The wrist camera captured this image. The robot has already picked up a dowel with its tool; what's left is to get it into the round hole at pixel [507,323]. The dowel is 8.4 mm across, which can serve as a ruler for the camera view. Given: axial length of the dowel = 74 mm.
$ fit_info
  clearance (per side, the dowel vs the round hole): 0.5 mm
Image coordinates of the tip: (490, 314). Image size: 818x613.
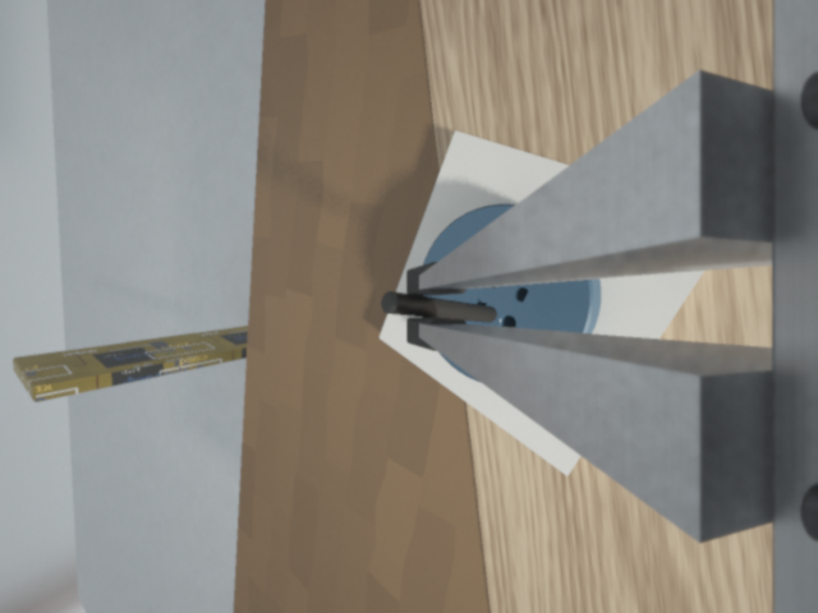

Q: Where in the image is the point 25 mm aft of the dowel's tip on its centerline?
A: (463, 311)
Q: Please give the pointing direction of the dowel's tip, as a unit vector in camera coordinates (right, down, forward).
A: [0.67, 0.08, 0.74]
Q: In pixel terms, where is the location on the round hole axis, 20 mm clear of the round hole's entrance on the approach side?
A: (494, 327)
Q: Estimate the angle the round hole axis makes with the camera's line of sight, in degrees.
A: 22°
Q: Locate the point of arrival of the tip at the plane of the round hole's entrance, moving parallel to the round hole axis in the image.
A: (514, 308)
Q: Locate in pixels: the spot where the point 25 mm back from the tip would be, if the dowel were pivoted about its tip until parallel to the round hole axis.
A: (468, 320)
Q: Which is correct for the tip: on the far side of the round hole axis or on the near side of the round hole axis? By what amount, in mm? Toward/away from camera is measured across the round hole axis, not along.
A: near side, 6.7 mm
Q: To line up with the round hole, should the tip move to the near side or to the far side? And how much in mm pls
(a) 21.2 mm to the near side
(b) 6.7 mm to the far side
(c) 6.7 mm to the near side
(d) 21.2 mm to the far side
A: b
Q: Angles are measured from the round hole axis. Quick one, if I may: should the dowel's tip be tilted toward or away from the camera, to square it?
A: Away
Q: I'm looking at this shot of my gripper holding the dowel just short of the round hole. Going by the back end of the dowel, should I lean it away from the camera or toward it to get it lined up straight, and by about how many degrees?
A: Toward the camera, 3°
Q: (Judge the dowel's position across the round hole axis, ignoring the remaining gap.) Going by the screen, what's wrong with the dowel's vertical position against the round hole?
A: It's high
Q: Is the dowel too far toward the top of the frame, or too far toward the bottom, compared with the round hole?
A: Too far toward the top
